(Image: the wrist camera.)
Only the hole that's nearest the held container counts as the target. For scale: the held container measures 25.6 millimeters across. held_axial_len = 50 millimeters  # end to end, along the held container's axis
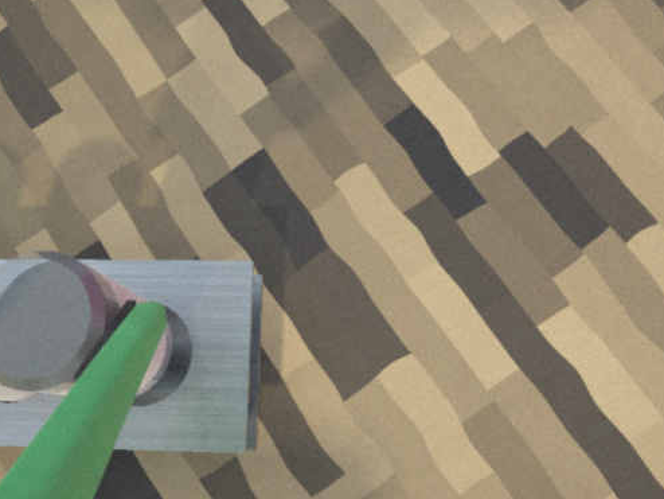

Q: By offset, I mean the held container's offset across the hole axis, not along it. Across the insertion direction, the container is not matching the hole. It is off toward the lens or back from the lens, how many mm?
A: Back from the lens, 2 mm.

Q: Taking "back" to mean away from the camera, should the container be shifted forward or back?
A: forward
